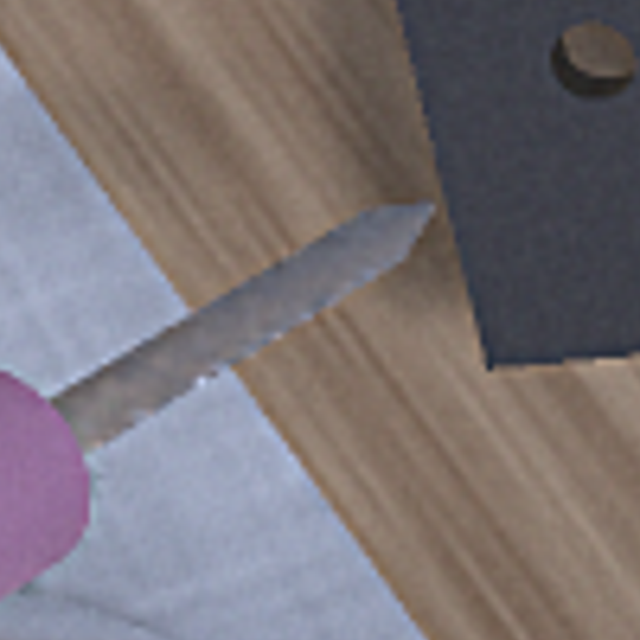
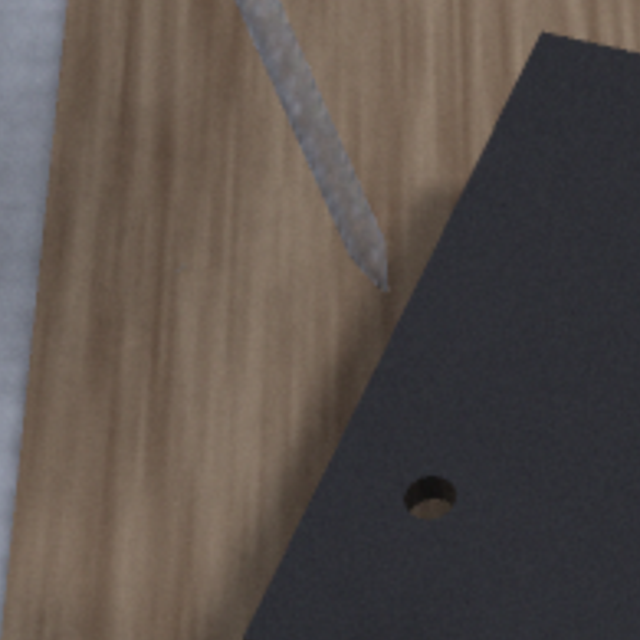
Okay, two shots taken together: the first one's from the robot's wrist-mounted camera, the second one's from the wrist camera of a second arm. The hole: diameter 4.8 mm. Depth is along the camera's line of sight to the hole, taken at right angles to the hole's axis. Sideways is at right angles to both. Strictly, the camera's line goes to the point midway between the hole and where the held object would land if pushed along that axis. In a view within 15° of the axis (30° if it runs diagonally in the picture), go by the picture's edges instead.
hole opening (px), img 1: (593, 61)
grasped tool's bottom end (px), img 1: (431, 206)
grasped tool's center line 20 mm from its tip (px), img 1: (219, 334)
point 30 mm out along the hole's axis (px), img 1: (479, 265)
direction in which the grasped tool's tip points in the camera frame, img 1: [0.70, -0.30, 0.65]
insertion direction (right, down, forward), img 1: [0.45, -0.35, 0.82]
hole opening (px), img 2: (430, 497)
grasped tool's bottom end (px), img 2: (385, 290)
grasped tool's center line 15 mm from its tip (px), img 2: (327, 159)
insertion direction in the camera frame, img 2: [-0.02, 0.72, 0.69]
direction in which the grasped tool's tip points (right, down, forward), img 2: [0.24, 0.80, 0.55]
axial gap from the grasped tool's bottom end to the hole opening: 26.3 mm
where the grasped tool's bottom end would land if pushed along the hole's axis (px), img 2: (409, 471)
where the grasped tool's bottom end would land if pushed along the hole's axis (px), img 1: (534, 33)
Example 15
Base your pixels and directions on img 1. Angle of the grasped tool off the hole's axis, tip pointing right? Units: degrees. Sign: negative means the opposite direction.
16
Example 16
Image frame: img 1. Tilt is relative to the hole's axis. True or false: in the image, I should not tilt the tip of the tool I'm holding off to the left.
False
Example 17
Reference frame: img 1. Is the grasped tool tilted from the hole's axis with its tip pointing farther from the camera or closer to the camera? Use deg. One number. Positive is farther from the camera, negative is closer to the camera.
-7
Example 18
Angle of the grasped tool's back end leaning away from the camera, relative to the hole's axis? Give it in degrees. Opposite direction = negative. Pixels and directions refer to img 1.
7
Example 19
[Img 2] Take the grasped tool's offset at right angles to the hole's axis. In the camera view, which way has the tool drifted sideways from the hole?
To the left
